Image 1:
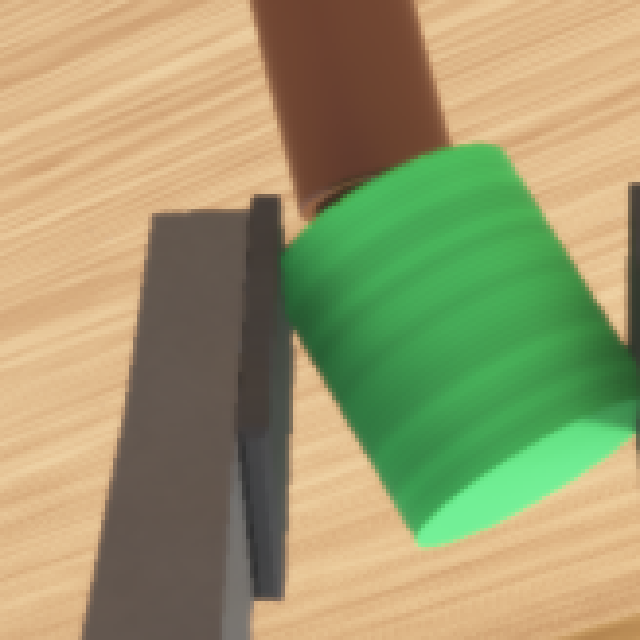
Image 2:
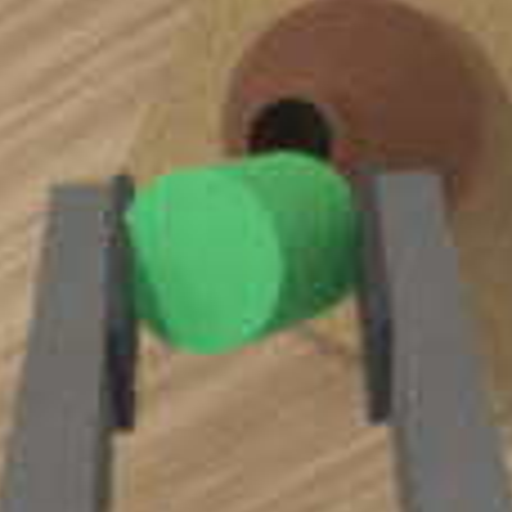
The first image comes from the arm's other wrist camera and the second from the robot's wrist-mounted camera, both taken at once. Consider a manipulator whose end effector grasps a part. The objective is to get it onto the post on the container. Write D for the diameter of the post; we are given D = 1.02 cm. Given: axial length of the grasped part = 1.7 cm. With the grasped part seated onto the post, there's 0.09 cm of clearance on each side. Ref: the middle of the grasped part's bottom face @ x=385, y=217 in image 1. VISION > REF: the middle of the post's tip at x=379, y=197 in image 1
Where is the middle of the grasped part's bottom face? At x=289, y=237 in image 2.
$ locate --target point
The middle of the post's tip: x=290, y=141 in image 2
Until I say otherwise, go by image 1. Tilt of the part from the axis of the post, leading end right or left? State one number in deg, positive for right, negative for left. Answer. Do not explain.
-16

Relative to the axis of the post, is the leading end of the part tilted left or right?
left

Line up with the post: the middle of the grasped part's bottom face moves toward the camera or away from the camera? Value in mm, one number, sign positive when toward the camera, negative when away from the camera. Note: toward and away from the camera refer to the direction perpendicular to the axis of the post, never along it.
-9

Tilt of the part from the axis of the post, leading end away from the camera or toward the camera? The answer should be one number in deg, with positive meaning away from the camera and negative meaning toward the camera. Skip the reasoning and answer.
1

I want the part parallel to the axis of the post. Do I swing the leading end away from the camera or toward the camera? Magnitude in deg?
toward, 1 degree

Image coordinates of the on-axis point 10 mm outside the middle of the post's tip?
x=417, y=351

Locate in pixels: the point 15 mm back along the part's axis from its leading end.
x=516, y=436

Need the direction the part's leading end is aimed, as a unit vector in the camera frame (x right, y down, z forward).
[-0.50, -0.81, 0.30]

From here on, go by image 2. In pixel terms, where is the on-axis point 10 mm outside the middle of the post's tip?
x=271, y=145

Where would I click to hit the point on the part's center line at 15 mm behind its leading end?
x=211, y=258

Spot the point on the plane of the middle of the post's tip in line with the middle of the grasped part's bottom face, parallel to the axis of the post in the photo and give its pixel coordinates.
x=296, y=233

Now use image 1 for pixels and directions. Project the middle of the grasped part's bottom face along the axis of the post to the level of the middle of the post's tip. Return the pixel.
x=370, y=154

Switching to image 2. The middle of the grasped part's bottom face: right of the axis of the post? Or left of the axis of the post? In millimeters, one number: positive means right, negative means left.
1
